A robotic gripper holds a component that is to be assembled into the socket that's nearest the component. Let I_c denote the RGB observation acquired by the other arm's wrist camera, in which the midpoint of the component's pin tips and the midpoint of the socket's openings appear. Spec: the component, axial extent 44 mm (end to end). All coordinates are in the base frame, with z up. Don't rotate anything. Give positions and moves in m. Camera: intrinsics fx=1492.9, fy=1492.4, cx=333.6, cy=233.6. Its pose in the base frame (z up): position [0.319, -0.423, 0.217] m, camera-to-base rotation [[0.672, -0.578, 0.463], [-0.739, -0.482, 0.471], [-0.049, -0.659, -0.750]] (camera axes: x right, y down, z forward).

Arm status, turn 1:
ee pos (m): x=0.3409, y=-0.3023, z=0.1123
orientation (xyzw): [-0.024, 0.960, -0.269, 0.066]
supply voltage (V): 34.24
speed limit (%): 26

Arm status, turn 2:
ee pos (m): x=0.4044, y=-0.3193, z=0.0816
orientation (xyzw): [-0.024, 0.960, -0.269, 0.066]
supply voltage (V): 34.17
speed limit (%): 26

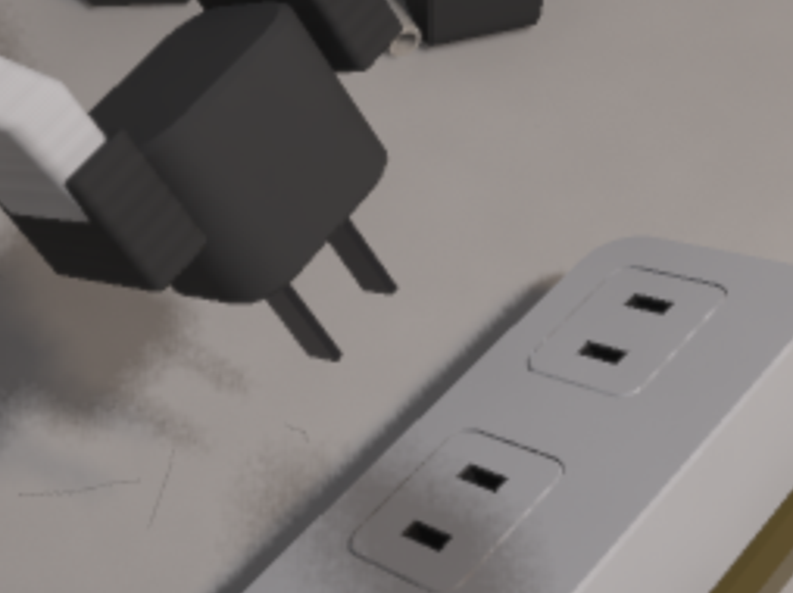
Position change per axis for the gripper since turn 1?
x=0.0635, y=-0.0170, z=-0.0307
